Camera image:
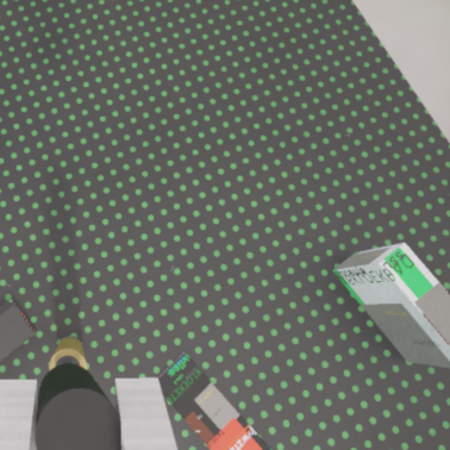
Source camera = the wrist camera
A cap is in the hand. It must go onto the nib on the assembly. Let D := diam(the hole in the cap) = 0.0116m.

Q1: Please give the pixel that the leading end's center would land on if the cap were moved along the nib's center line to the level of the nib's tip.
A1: (70, 368)

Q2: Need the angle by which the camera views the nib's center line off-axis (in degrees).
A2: 7

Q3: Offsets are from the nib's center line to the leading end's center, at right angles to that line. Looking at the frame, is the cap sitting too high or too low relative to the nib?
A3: Too high

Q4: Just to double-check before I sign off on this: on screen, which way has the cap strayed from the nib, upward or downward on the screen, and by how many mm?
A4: Upward, 1.9 mm

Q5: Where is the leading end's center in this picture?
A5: (68, 394)

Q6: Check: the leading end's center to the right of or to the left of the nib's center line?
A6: right

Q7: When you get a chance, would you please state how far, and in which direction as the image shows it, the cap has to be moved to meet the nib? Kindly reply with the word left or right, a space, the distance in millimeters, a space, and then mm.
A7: left 1.2 mm

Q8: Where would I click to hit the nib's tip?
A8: (67, 374)

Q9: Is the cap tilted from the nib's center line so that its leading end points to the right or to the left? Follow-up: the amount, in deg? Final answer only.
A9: 3° left

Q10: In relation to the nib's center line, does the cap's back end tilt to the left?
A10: no

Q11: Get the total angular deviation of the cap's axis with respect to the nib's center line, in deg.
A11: 3

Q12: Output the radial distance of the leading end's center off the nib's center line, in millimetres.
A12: 2.3
